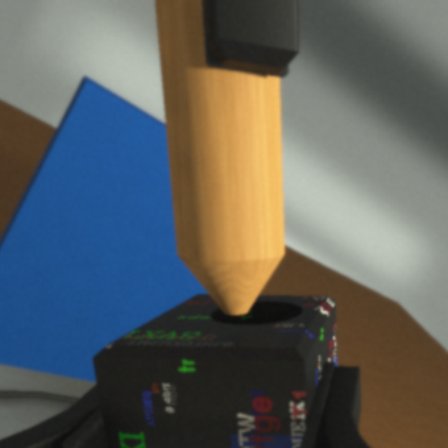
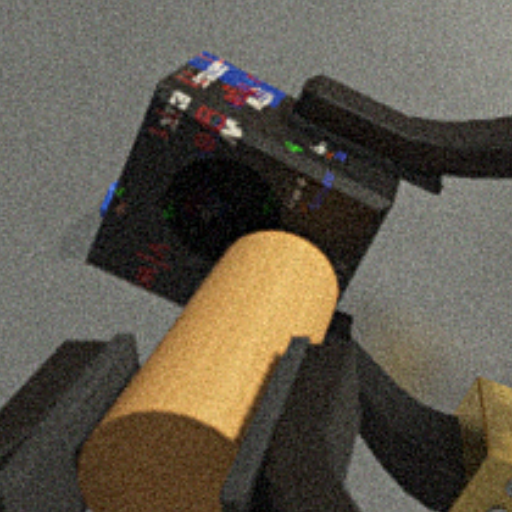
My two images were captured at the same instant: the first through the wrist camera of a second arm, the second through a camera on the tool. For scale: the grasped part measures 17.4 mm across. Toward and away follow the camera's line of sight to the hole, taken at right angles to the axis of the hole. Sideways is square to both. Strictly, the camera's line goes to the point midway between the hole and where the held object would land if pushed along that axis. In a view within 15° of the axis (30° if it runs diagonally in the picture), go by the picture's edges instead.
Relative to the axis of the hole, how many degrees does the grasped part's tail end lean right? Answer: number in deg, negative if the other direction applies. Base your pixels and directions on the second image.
-1

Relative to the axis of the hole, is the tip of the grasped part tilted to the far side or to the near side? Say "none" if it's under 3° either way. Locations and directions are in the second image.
none
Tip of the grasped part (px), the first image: (236, 312)
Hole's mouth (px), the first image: (257, 311)
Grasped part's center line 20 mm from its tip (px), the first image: (229, 195)
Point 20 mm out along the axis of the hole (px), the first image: (250, 212)
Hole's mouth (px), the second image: (222, 212)
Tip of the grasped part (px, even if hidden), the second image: (292, 258)
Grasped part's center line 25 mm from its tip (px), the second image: (249, 337)
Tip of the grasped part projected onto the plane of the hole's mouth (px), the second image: (297, 248)
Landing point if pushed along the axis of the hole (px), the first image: (237, 330)

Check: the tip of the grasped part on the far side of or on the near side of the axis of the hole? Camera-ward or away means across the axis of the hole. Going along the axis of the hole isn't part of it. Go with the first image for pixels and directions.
Near side

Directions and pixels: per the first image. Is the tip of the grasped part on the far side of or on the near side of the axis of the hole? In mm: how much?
Near side, 12.0 mm
